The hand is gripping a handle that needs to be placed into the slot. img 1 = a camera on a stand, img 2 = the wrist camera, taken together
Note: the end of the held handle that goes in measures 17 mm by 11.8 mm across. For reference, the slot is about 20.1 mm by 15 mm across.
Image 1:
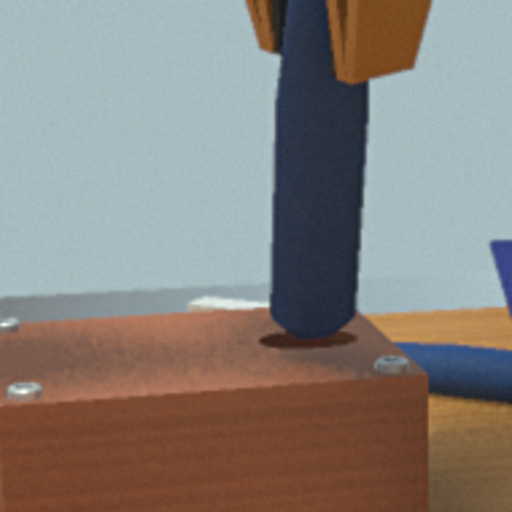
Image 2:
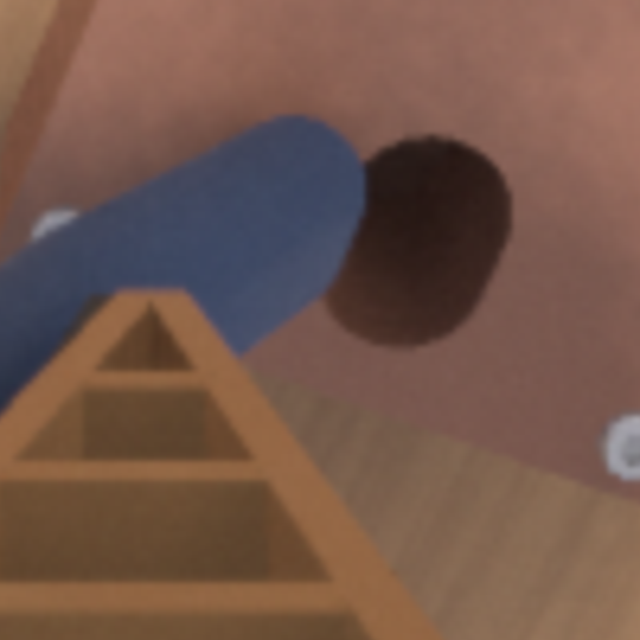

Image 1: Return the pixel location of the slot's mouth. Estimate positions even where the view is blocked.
x=308, y=339
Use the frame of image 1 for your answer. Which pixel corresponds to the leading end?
x=312, y=327
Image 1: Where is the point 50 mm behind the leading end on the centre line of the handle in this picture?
x=322, y=101
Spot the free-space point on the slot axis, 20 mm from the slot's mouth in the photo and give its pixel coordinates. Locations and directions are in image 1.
x=305, y=241
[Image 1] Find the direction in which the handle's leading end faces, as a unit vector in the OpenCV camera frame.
[-0.09, 0.75, 0.66]
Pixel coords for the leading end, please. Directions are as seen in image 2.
x=300, y=204
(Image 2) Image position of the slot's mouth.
x=415, y=243
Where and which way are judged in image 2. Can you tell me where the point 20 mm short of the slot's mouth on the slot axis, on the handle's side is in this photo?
x=436, y=341
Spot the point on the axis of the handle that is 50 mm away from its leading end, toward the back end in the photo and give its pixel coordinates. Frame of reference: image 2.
x=66, y=349
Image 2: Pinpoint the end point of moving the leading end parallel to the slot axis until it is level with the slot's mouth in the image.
x=297, y=181
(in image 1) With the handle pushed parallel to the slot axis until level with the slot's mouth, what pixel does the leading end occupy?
x=313, y=353
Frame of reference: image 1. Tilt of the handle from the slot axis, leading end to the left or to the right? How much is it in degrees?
left, 3.2°
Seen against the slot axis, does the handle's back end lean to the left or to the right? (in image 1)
right
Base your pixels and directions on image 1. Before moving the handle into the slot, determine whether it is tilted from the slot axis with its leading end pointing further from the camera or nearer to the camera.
further
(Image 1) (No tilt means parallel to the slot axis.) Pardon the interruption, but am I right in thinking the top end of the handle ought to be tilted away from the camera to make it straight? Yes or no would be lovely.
Yes
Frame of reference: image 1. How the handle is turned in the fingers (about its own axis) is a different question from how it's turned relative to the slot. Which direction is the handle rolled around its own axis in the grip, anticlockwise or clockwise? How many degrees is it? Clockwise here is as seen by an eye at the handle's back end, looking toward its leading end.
clockwise, 23.5°
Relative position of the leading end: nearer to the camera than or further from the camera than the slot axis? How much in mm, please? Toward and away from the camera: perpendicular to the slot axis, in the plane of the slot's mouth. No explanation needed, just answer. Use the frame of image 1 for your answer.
nearer, 11.7 mm
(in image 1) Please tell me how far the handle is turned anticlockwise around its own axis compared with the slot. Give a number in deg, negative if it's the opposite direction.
1.7
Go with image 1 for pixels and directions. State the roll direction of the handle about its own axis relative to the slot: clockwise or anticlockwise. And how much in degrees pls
anticlockwise, 1.7°
